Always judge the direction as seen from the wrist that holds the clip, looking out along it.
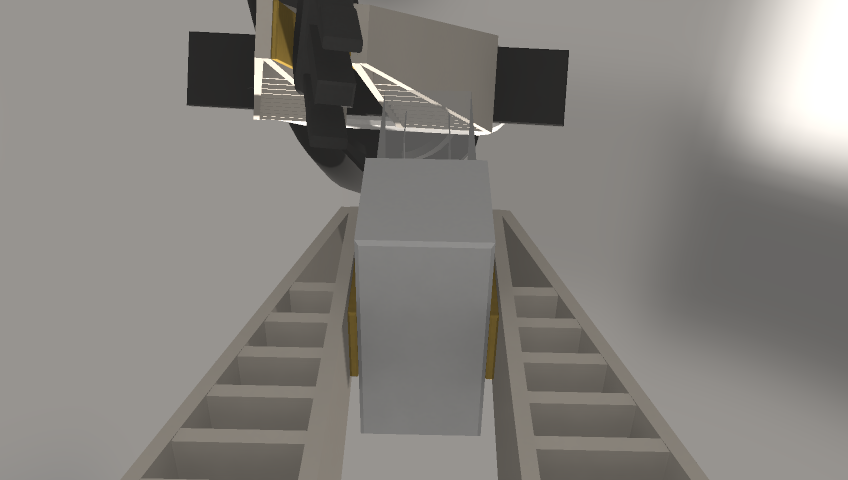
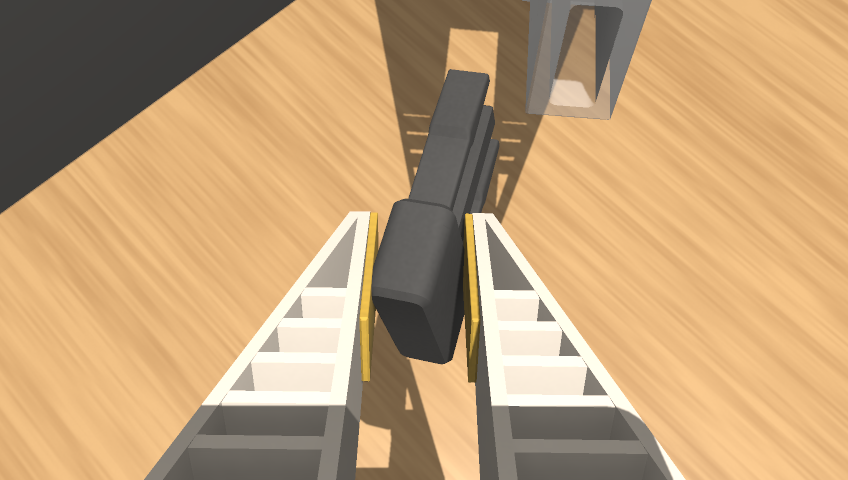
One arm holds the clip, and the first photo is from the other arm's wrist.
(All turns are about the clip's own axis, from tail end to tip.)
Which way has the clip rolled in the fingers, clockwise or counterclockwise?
counterclockwise
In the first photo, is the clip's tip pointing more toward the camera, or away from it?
toward
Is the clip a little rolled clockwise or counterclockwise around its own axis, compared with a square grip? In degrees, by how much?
10° counterclockwise
